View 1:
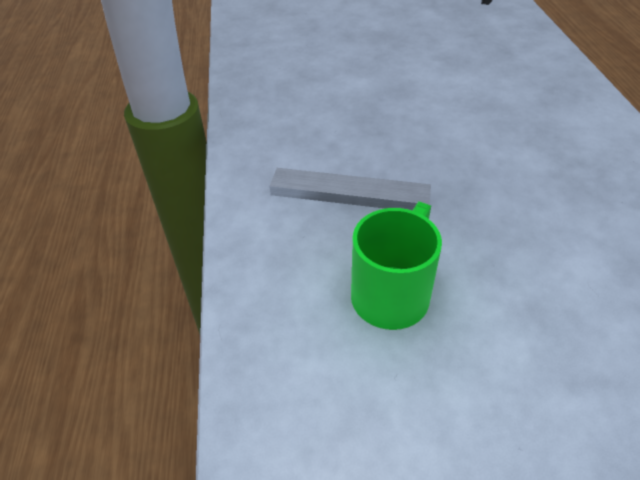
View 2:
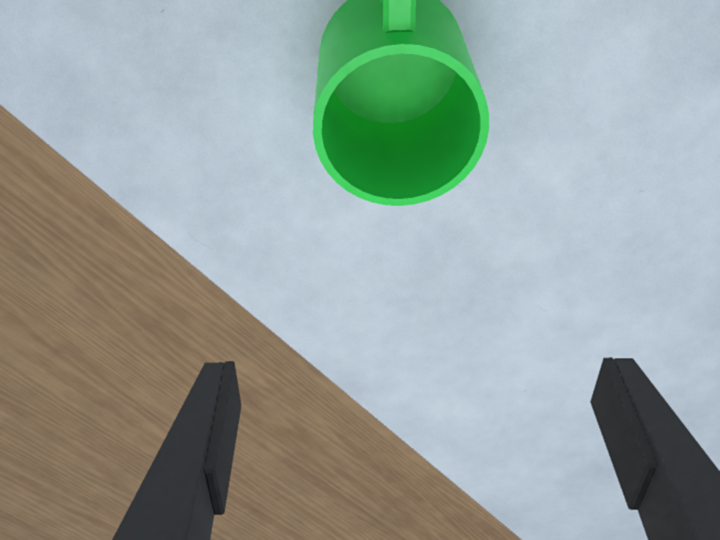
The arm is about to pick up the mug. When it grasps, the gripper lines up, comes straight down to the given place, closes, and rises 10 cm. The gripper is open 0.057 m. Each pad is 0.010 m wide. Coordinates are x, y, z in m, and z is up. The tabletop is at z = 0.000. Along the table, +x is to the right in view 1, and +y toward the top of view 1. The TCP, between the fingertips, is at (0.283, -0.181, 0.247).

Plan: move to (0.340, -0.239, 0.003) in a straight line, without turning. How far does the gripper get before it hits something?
About 0.181 m
